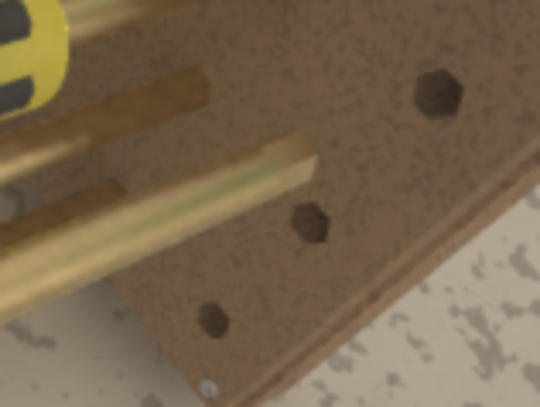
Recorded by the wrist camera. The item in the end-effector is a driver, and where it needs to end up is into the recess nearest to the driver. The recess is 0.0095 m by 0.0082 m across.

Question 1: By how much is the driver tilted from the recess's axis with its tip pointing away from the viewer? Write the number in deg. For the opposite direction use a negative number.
0
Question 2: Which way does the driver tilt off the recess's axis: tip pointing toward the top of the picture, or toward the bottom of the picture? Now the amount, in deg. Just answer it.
0 deg
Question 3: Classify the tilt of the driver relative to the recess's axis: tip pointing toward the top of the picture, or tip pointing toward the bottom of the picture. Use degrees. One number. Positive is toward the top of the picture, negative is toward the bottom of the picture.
0
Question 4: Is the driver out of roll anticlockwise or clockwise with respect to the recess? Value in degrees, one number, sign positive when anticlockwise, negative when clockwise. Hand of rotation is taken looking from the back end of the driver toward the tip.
-5
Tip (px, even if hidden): [295, 156]
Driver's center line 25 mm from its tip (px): [183, 206]
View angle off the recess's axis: 33 deg
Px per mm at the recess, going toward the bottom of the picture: 6.0
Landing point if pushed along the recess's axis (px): [440, 91]
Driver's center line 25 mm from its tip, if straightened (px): [183, 206]
